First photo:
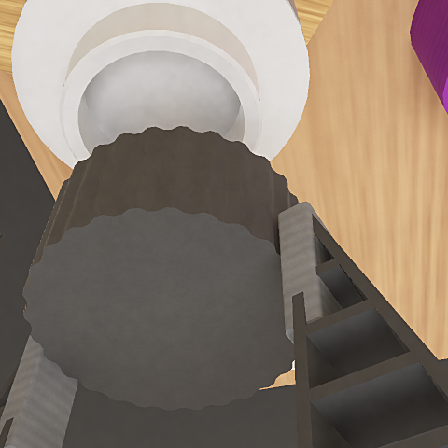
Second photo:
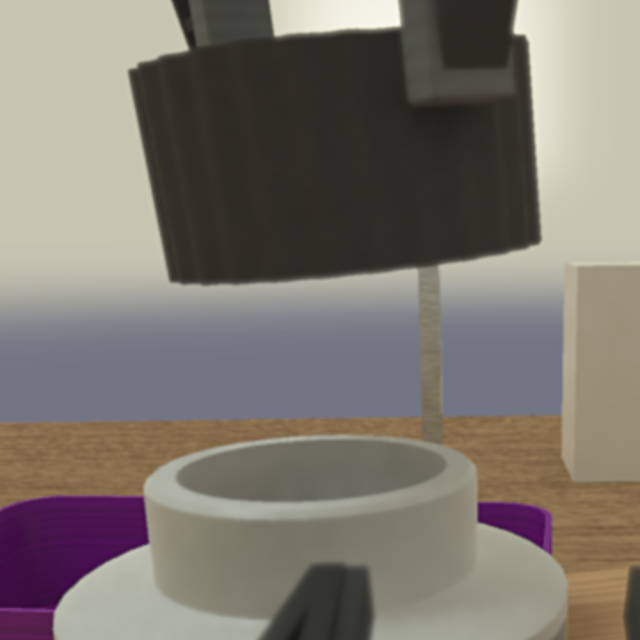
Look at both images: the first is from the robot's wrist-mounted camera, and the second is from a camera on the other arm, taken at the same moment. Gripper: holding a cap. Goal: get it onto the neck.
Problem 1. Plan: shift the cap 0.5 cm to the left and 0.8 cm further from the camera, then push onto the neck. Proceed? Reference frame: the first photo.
Not yet. That move goes the wrong way. Tilt the cap's rear end 4 degrees to the right and 4 degrees further from the camera, pivoting on its leading end. Move the cap 0.5 cm to the left and 0.8 cm nearer to the camera. Then slide it straight on.
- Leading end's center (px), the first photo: (180, 235)
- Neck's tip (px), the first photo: (162, 127)
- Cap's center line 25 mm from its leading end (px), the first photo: (170, 313)
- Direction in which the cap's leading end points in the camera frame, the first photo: [0.00, -0.65, 0.76]
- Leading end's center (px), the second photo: (358, 258)
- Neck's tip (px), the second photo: (314, 466)
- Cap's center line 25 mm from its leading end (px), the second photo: (335, 81)
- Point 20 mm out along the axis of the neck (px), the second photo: (306, 339)
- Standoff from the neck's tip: 3.2 cm
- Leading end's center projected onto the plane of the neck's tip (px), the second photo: (367, 459)
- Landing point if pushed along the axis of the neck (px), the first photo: (181, 152)

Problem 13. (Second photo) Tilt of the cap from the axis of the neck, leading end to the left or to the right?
Right

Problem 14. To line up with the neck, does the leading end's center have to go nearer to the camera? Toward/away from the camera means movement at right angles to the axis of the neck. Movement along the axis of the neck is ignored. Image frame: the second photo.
Yes

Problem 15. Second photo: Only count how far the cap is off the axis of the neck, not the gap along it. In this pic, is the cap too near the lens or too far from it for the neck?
Too far
